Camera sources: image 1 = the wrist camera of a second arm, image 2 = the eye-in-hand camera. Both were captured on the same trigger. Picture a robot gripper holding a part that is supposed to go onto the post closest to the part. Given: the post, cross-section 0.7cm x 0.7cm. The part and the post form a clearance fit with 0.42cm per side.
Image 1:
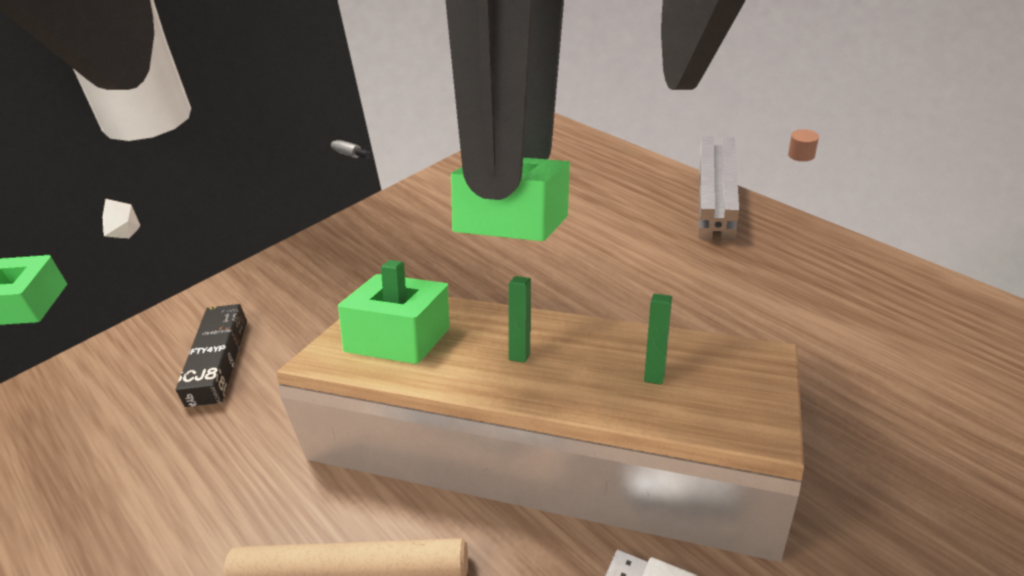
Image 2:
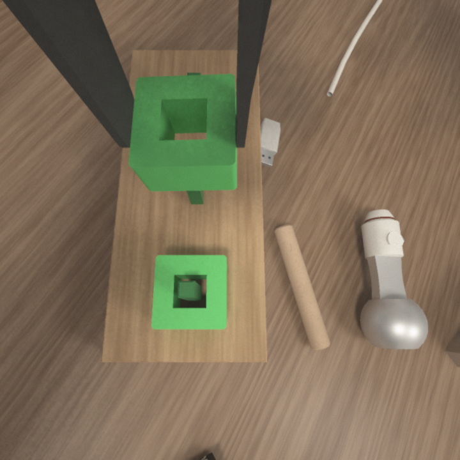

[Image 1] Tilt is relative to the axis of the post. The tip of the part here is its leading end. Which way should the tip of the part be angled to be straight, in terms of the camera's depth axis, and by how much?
Away from the camera, 3°
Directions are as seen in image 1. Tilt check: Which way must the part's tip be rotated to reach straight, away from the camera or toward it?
The tip must be rotated 3° away from the camera.
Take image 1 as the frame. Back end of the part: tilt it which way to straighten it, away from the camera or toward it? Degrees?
Toward the camera, 3°
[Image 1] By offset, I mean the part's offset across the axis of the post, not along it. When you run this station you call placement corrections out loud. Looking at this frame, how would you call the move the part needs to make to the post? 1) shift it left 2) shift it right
2
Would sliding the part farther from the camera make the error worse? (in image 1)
No
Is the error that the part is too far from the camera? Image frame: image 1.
No
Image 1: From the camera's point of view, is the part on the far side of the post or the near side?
The near side
